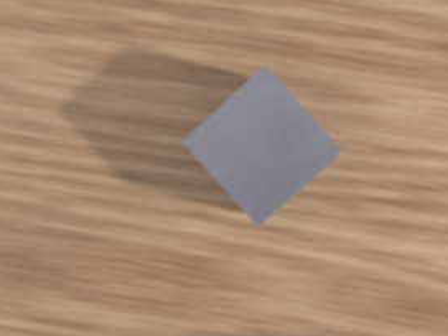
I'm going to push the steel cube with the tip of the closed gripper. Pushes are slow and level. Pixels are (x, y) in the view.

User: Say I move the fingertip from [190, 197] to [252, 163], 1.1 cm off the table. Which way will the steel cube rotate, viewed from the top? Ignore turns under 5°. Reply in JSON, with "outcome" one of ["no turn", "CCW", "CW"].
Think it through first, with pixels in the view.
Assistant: In the view, it goes mostly right.
The center of mass is at [267, 150].
The push's line passes through the center of mass.
Pushing right, through the center of mass, slides it with almost no turn.
Answer: {"outcome": "no turn"}
